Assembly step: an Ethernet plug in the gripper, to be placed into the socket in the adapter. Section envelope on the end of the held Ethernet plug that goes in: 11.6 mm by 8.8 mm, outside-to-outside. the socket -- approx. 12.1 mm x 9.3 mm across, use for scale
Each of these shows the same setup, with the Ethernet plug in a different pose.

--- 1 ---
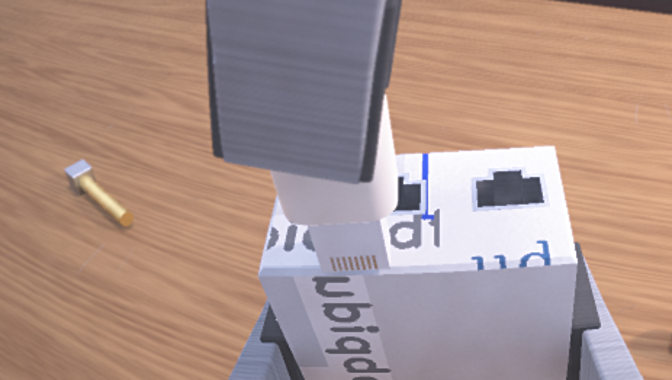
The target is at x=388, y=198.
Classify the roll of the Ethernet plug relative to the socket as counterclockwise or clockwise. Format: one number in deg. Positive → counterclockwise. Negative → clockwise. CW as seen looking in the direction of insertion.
2
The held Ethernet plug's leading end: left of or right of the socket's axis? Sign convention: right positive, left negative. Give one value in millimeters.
-7.7
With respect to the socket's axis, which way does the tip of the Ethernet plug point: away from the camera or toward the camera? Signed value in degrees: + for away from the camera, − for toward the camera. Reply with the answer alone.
0
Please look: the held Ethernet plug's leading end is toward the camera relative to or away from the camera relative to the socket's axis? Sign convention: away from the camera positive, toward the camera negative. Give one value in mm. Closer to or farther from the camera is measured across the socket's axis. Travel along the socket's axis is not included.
-12.8
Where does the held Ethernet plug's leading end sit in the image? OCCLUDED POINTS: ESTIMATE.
x=357, y=256

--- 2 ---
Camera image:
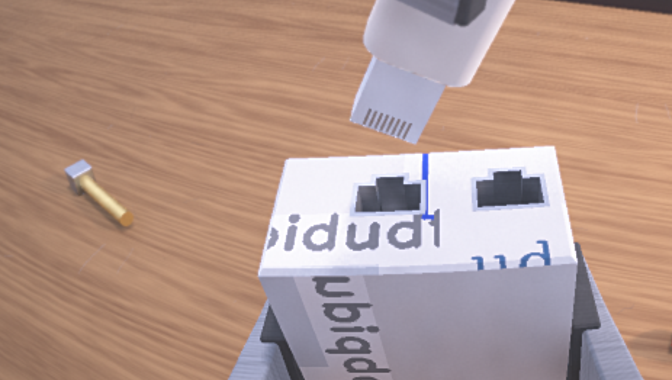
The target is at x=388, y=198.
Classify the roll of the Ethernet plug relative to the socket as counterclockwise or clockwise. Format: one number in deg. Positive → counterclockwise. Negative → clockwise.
-2
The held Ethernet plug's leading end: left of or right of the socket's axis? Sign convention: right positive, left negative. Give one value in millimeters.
1.6
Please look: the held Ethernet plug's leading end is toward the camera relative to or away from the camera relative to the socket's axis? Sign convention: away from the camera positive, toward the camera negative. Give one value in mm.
0.0
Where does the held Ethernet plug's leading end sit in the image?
x=384, y=121

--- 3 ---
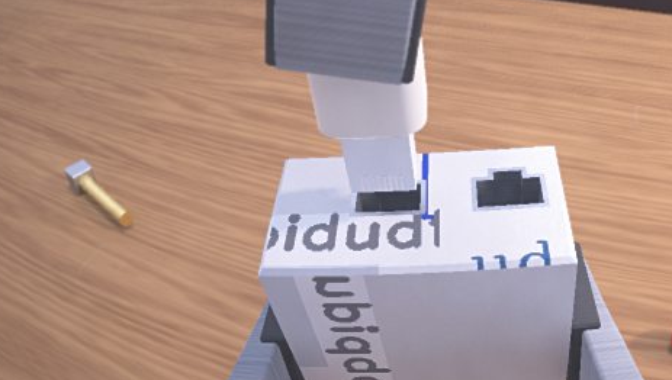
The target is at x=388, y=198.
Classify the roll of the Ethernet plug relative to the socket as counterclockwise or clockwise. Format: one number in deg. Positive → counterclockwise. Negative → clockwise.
0
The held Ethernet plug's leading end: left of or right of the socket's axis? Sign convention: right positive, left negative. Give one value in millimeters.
0.0
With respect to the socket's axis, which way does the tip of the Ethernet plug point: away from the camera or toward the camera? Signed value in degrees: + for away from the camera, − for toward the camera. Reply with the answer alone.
0
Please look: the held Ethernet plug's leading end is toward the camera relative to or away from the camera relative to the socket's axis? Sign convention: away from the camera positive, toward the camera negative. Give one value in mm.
0.0
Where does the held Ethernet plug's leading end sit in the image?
x=384, y=179

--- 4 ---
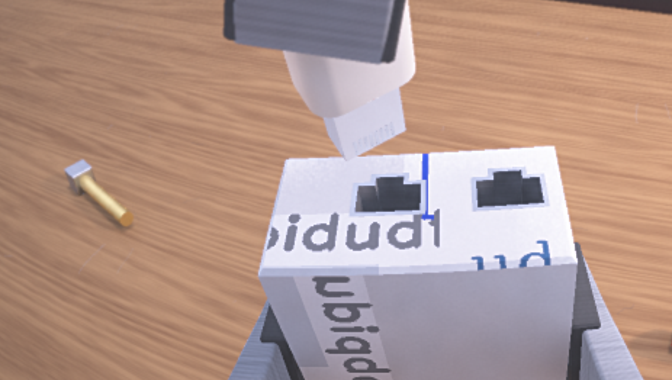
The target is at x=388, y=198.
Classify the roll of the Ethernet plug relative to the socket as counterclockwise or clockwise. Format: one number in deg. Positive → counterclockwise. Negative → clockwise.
32
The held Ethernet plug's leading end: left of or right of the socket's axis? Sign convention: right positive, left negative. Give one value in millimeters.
-1.7
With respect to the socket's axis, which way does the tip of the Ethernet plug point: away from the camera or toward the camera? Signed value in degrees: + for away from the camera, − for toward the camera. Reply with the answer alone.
13
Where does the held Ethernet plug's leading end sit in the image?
x=367, y=134

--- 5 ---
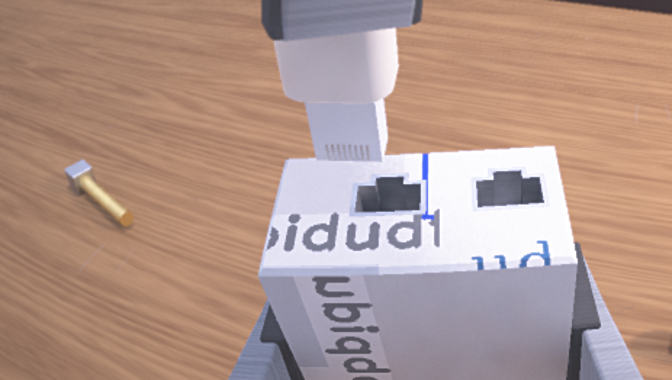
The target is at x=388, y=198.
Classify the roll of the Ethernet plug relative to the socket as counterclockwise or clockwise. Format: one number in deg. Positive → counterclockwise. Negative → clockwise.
-4
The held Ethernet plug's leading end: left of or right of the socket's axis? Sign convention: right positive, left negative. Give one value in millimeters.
-4.7
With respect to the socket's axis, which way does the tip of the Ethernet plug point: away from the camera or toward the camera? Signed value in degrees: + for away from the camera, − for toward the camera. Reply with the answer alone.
1
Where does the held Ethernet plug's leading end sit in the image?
x=352, y=149

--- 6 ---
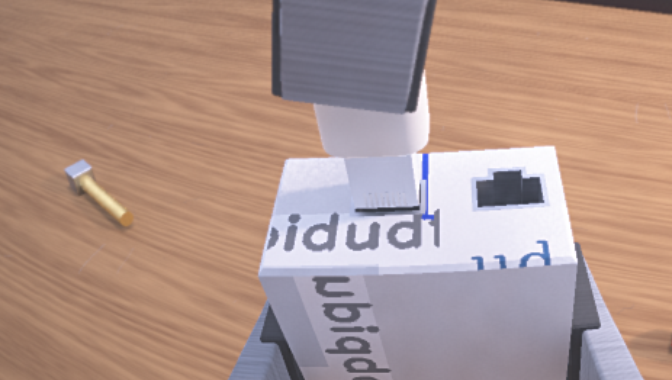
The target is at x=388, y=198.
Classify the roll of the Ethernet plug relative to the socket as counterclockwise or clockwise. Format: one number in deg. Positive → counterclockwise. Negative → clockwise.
0
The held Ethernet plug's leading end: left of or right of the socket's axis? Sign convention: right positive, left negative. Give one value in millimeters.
0.0
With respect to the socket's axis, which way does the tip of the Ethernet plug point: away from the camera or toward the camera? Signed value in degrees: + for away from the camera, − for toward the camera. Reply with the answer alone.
0
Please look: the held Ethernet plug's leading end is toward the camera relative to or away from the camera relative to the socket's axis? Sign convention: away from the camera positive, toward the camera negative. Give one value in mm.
0.0
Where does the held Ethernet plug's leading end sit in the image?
x=387, y=195

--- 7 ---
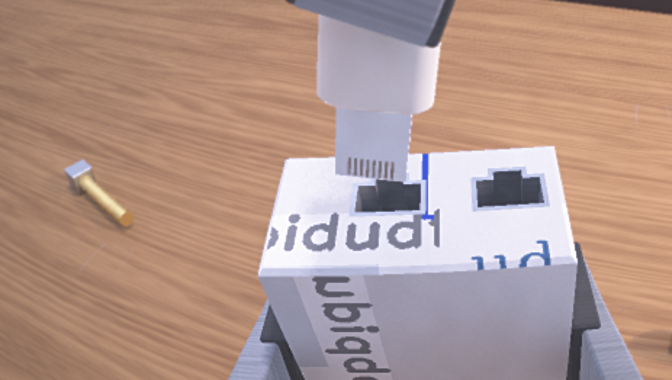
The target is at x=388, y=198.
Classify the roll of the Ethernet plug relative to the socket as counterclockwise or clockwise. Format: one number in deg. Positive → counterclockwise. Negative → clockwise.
-1
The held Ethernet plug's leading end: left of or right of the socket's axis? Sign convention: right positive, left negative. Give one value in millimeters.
-1.8
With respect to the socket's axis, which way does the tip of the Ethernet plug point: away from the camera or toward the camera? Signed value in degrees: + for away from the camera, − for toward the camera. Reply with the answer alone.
-4
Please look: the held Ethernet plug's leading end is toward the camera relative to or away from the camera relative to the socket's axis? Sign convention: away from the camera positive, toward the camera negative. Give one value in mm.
-5.2
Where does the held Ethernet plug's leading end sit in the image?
x=372, y=167

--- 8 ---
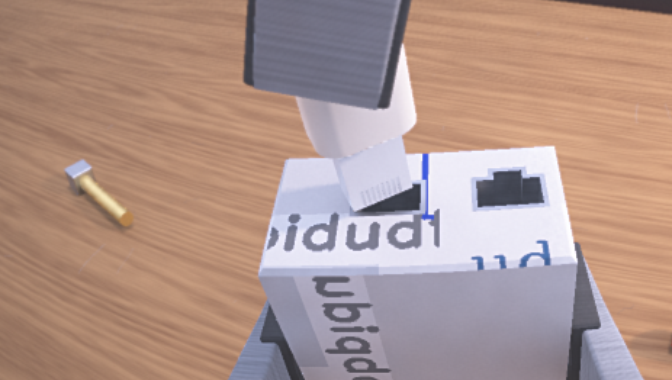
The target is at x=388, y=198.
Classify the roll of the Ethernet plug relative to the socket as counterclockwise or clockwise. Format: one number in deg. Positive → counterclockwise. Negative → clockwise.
26
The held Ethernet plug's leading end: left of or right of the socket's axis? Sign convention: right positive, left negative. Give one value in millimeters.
-1.7
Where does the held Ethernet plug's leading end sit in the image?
x=377, y=189
